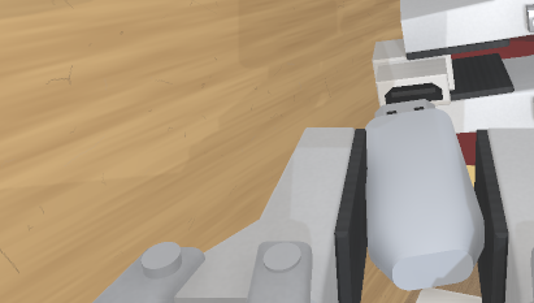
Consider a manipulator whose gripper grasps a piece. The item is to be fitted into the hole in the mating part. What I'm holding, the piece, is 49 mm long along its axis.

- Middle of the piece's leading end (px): (404, 110)
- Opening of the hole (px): (413, 94)
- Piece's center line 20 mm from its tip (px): (413, 160)
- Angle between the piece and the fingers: 7°
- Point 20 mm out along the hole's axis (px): (412, 137)
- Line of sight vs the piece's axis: 29°
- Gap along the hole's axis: 12 mm
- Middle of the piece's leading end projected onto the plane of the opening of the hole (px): (406, 85)
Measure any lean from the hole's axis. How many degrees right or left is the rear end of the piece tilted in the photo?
6° right.
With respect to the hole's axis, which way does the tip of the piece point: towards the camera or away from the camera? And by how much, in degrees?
1° away
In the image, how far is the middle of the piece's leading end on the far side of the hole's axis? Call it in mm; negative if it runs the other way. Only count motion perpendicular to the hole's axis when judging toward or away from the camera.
-2
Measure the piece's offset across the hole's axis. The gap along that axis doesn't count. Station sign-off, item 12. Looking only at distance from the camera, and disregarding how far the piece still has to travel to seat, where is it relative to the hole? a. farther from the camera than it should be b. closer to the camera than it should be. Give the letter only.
b
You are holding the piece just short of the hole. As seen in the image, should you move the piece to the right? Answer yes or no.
Yes
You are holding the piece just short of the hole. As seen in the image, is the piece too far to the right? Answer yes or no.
No
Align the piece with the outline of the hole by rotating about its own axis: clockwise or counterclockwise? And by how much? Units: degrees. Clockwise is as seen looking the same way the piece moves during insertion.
2° counterclockwise
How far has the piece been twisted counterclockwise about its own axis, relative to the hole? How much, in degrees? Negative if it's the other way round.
-2
